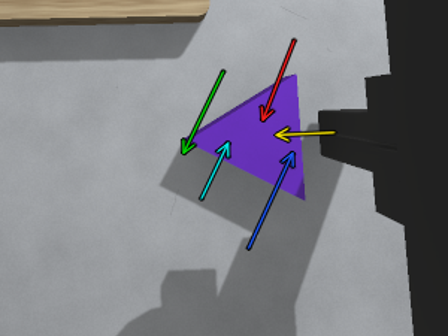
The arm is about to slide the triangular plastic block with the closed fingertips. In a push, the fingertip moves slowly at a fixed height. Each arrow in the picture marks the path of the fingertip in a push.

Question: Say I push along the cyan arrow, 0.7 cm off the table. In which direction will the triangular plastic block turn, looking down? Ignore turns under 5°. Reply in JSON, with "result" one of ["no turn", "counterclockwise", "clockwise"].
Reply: {"result": "clockwise"}

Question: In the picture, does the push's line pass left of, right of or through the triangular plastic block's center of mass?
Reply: Left of it

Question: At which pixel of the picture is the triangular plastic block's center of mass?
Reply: (258, 136)

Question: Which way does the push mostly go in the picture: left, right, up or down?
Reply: up

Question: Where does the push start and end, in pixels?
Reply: From (201, 198) to (227, 143)
